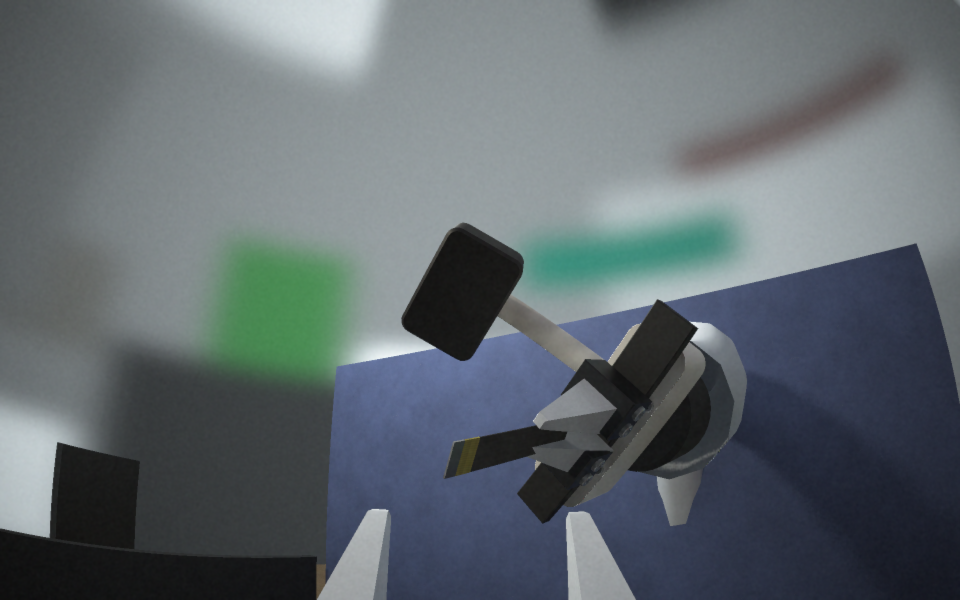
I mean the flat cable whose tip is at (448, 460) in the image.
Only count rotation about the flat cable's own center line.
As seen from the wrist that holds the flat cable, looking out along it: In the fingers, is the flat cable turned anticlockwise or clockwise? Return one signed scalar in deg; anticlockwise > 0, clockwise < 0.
-18
